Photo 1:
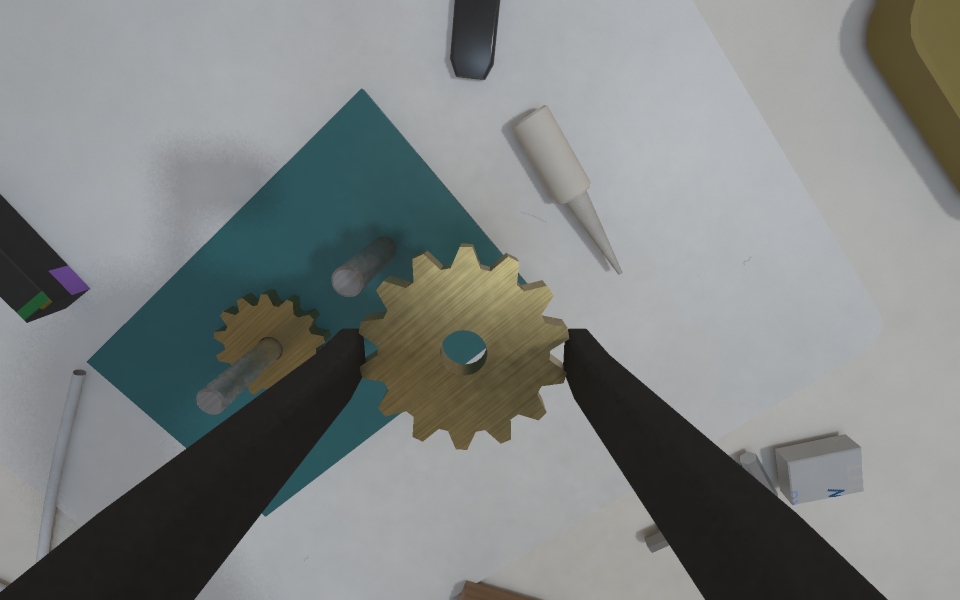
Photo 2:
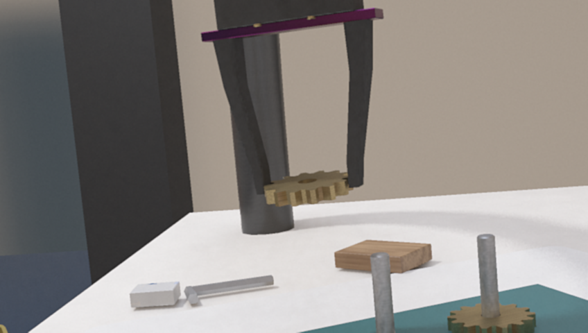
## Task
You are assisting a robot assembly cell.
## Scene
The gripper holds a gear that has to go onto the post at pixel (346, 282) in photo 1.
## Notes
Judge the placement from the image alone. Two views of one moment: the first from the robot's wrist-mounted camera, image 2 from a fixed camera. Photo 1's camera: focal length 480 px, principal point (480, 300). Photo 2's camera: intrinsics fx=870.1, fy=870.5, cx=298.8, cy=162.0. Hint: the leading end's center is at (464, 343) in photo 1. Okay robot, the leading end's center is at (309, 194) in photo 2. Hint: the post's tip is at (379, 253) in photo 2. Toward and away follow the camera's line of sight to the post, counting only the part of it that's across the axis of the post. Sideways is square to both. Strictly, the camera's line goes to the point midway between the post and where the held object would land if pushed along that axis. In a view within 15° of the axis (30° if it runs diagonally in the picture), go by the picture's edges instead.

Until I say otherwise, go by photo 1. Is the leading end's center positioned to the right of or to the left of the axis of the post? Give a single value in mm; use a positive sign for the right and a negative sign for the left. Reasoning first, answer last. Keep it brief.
Leading end at (464, 343), post at (346, 282)
Gap along the axis ≈ 36.0 mm
Pushed straight on, it lands at (471, 302)
Its miss has a component of 117.2 px to the right
Scale that way ≈ 2.93 px/mm
Offset = 117.2 / 2.93 = 40.0 mm
=> 40.0

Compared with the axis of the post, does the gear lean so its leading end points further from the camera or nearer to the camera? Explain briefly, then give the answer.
Leading end at (464, 343)
10 mm back along its center line: (463, 354)
If it were straight, that would be at (462, 358)
The difference has a component of 3.6 px nearer to the camera
At about 3.68 px/mm, that's 3.6 / 3.68 = 1.0 mm
Its tail end leans asin(1.0 / 10) = 6° that way, so its leading end points further from the camera
=> Further
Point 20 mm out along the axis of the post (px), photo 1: (326, 300)
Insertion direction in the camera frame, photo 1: [0.03, -0.30, 0.95]
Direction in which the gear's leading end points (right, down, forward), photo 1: [0.00, -0.21, 0.98]
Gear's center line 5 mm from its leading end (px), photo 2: (308, 186)
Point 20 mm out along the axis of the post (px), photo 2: (376, 220)
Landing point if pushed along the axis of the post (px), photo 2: (314, 252)
